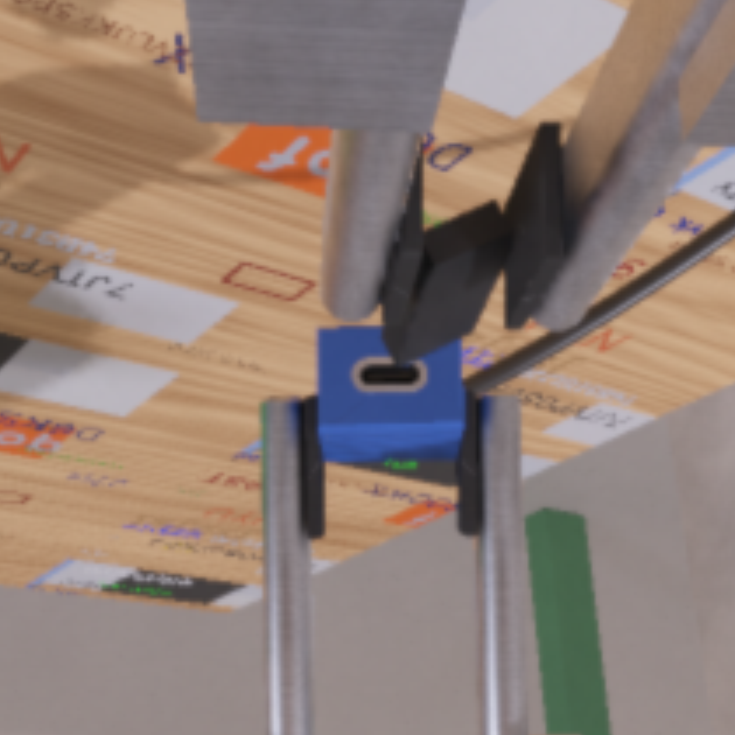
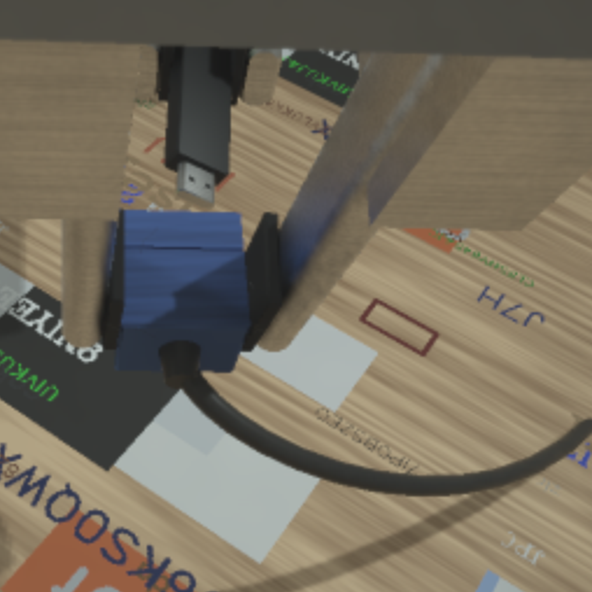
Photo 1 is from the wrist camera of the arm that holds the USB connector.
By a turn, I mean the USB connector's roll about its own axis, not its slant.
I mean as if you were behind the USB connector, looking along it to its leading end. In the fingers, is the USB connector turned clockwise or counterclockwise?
counterclockwise
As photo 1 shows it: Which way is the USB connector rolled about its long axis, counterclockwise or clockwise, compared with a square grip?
counterclockwise
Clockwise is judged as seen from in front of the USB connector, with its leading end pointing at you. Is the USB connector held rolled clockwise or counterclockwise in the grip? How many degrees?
28° clockwise
